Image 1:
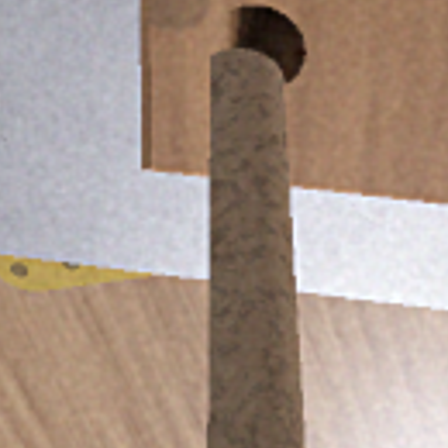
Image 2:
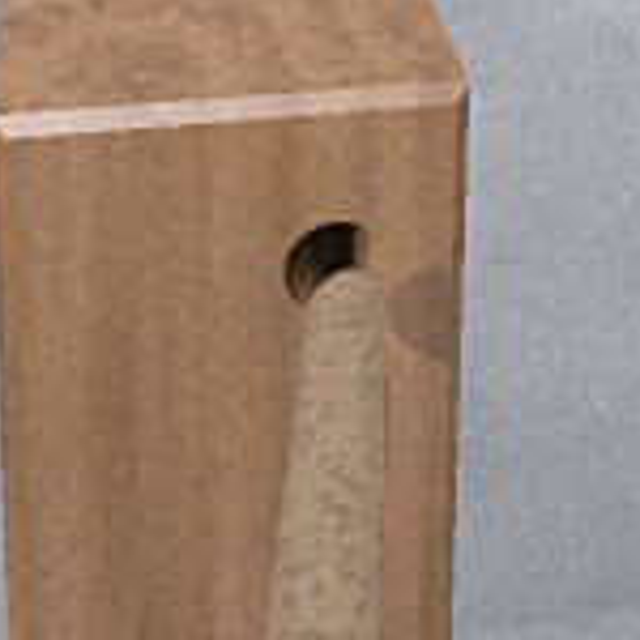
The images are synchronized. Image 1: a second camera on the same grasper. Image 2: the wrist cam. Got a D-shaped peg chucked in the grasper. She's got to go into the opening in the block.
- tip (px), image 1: (237, 84)
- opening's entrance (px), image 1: (257, 48)
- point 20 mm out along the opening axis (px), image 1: (219, 158)
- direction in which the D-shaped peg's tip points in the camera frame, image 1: [-0.04, -0.66, 0.75]
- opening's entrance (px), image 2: (336, 268)
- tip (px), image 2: (357, 321)
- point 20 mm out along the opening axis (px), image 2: (375, 424)
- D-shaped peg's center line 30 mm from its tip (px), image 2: (345, 522)
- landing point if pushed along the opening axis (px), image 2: (343, 268)
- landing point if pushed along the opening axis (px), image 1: (250, 47)

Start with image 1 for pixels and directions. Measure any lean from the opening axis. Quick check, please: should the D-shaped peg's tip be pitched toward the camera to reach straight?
No

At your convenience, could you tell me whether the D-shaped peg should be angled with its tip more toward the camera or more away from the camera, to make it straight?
Away
